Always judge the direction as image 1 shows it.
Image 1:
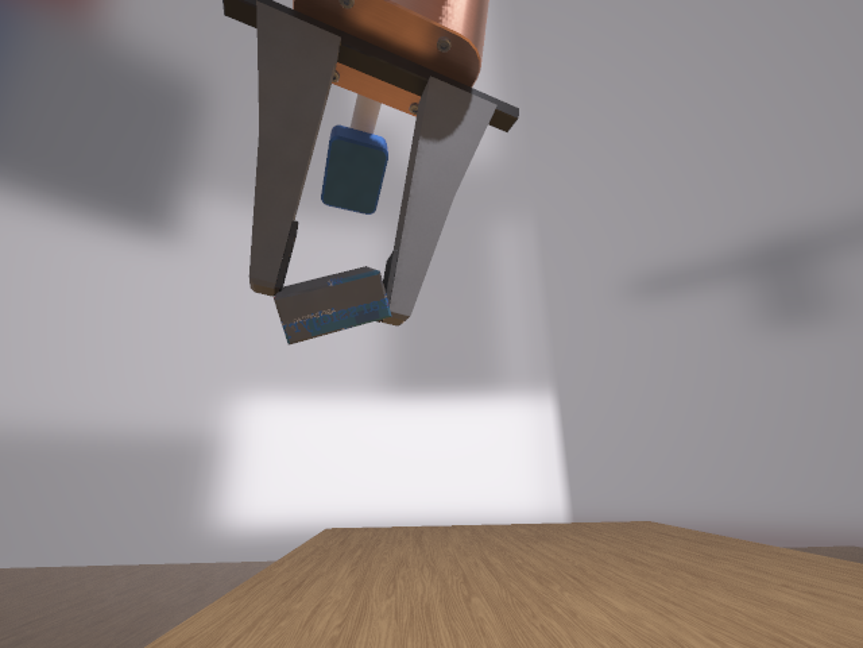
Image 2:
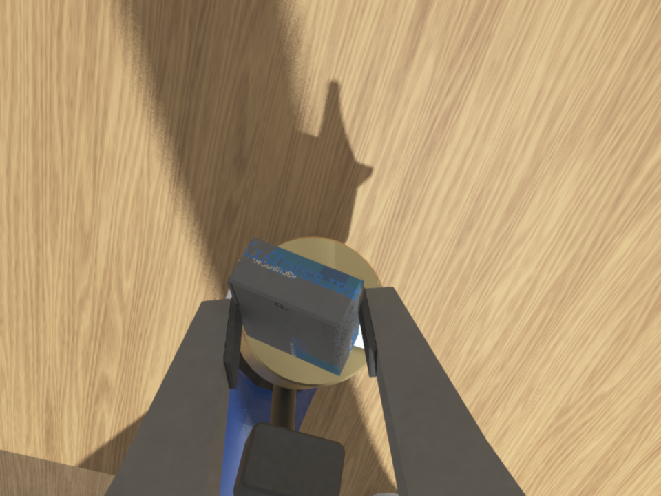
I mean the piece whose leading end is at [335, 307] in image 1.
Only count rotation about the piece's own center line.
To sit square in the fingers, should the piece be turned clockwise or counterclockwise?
clockwise
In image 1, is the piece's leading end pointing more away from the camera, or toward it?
toward
